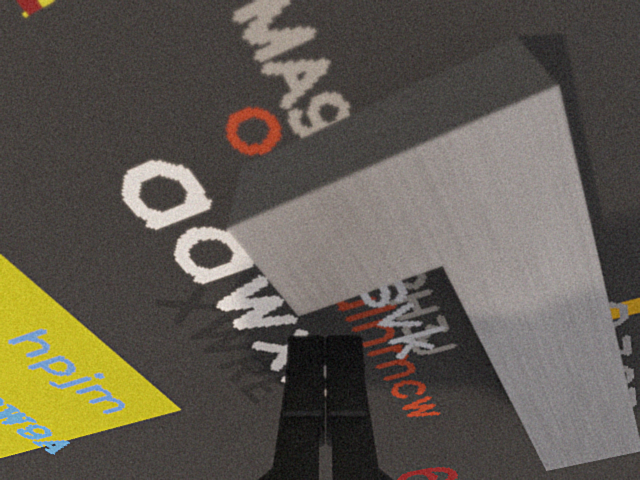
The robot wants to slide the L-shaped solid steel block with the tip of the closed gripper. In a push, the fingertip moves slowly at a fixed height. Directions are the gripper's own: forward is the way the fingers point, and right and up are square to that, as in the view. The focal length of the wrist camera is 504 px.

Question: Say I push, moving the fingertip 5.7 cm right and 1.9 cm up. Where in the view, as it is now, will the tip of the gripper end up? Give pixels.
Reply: [614, 294]

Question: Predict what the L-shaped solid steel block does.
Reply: It slides, and turns counterclockwise by about 20° (seen from above).
